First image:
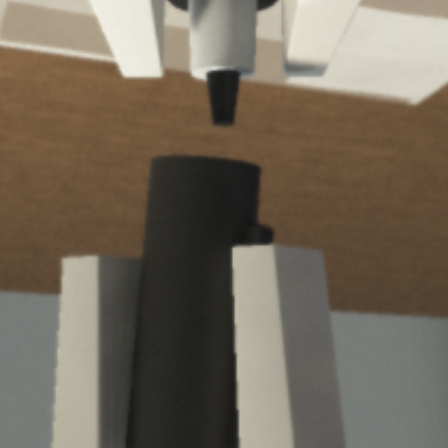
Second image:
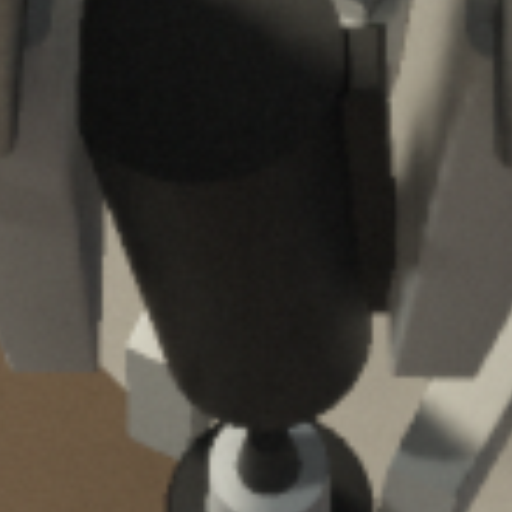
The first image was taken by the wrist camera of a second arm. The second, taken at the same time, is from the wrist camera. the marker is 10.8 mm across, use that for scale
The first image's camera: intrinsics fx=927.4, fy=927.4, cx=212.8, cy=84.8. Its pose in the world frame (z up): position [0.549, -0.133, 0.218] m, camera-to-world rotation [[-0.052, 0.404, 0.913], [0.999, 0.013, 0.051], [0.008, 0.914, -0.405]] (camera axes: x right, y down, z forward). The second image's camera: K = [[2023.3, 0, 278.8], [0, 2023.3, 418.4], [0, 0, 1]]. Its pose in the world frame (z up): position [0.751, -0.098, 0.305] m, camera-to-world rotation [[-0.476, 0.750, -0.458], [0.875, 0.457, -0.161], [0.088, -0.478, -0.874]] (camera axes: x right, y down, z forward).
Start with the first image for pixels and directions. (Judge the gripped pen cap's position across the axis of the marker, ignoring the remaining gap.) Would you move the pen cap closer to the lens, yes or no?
No

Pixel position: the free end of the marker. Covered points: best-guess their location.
(223, 124)

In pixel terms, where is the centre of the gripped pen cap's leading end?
(205, 162)

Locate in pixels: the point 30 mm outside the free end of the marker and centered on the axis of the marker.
(223, 328)

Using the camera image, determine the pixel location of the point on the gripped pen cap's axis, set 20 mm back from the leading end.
(195, 303)

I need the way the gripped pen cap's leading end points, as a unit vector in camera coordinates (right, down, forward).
[0.07, -0.98, 0.20]

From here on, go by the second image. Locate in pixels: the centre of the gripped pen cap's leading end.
(267, 332)

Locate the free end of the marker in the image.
(267, 433)

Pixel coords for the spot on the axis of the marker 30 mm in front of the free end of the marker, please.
(264, 284)

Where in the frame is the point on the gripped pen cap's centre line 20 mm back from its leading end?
(241, 221)

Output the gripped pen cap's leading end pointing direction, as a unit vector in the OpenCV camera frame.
[0.08, 0.33, 0.94]

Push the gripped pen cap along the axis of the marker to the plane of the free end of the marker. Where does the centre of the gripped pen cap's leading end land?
(267, 363)

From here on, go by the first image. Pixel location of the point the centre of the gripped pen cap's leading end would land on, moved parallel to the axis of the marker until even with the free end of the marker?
(205, 118)

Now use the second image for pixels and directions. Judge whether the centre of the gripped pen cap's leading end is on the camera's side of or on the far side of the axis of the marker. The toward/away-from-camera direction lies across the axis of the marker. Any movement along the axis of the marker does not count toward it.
far side

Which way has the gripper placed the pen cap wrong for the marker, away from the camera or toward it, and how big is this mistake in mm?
Away from the camera, 6 mm.
